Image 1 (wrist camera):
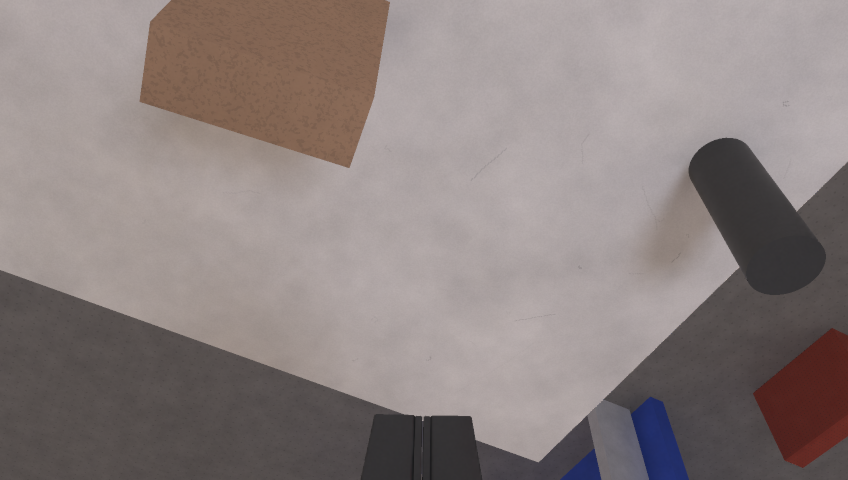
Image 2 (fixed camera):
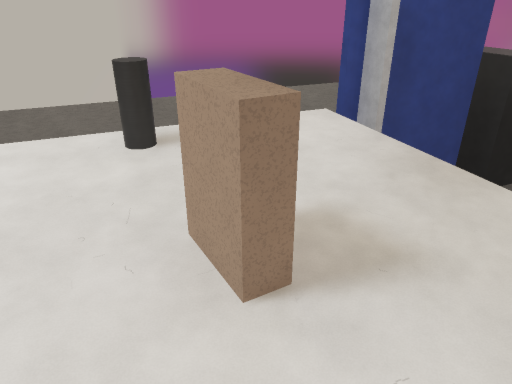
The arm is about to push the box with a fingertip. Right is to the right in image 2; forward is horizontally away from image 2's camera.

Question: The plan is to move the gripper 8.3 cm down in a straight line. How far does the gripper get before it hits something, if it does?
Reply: All the way
